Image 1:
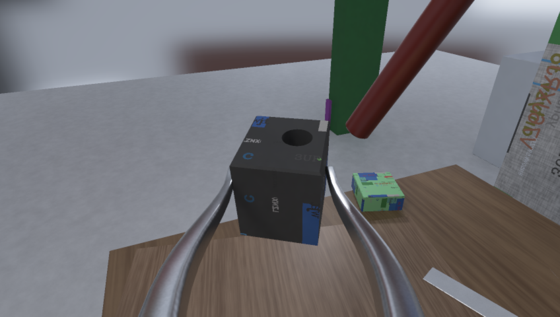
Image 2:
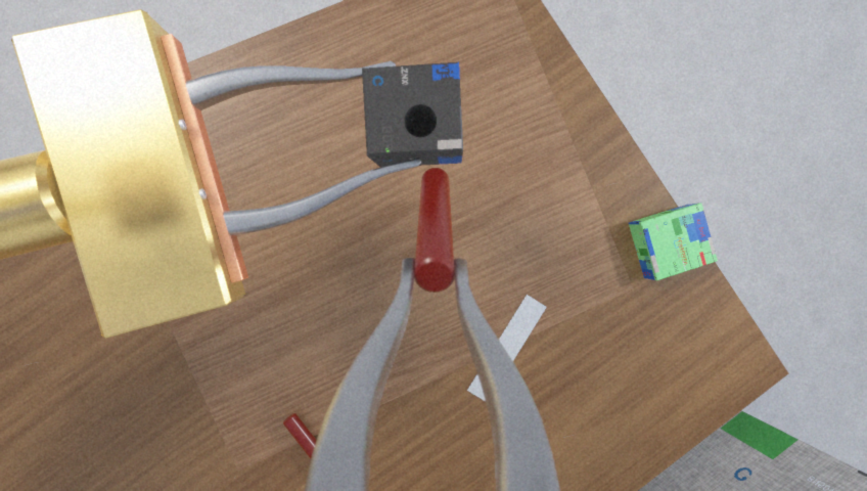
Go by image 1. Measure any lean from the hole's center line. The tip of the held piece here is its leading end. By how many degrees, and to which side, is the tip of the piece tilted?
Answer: 26° to the left
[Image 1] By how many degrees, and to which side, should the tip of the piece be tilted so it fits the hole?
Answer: 26° to the right
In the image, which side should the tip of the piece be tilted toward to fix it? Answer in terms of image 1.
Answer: Right
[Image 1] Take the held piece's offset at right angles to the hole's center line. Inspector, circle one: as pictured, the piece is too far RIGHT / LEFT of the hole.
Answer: Right
